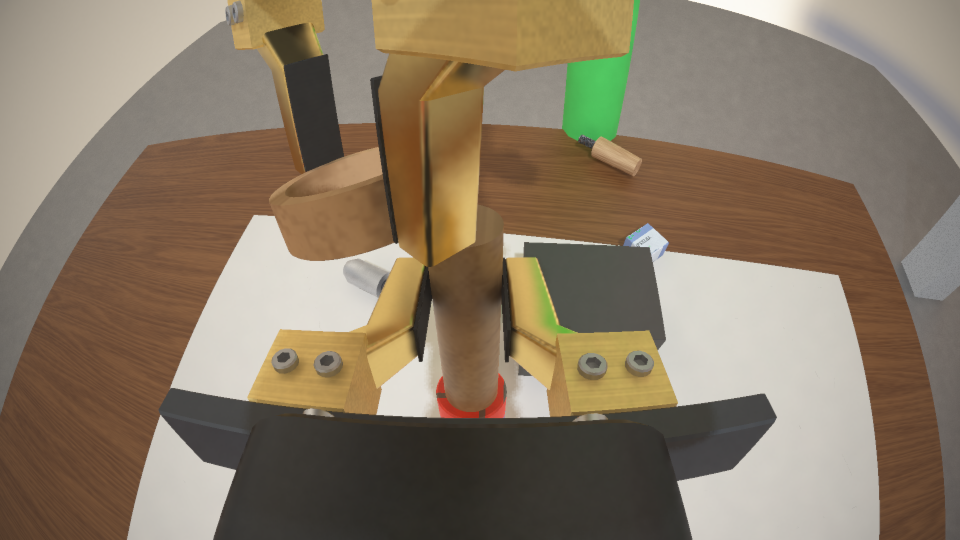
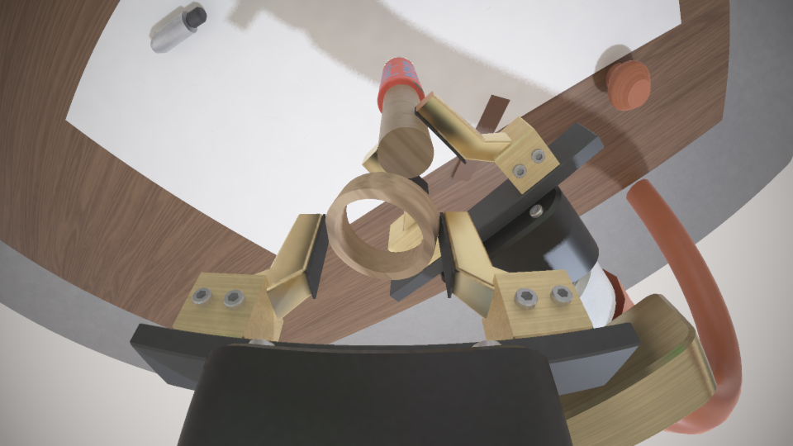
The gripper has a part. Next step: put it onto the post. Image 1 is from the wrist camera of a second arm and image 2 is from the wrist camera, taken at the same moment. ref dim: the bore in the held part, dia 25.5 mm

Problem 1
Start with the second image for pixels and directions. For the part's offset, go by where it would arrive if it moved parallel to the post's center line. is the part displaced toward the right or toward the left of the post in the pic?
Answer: toward the left

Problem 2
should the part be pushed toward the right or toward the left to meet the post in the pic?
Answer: toward the right

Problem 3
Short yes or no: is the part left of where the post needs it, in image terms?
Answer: Yes

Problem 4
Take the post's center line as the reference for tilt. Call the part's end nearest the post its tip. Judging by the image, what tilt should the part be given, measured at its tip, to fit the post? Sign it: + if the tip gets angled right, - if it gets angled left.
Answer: -14°

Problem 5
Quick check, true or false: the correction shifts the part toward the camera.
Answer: True
